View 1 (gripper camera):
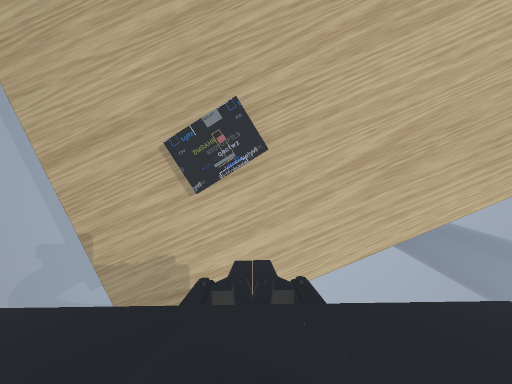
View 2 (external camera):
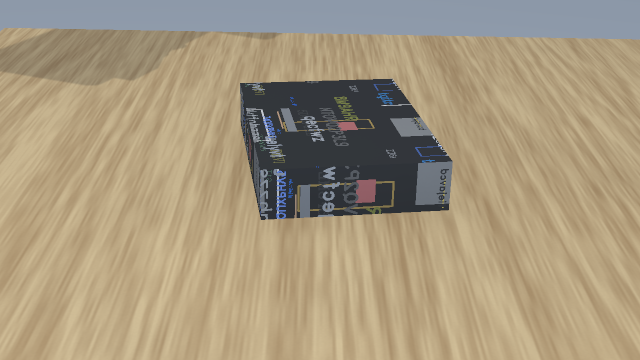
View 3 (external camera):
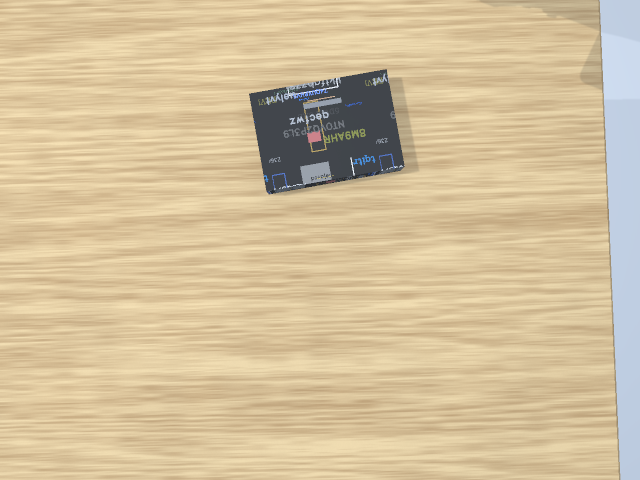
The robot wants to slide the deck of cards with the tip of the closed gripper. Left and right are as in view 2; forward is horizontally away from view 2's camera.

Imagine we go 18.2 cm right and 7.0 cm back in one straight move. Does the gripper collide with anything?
No
